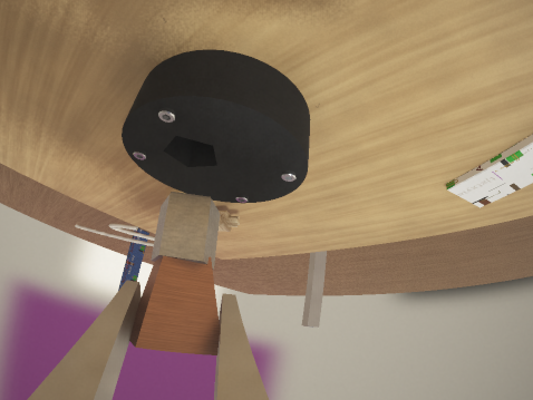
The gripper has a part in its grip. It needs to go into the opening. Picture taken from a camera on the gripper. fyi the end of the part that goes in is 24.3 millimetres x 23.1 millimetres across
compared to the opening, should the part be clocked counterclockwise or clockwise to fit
clockwise
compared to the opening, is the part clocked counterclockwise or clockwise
counterclockwise
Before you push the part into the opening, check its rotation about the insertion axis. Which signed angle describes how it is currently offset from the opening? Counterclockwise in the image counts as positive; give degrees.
+6°
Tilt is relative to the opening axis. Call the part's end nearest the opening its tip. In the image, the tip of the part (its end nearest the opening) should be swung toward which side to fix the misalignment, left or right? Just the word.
right
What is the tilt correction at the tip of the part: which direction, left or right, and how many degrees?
Right, 5°
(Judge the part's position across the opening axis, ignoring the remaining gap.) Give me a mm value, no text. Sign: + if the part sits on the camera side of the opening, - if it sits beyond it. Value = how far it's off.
2
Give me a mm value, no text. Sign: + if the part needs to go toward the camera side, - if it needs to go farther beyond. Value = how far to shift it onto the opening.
-2
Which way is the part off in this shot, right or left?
It's off to the right.
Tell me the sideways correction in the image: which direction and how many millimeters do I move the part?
Left, 5 mm
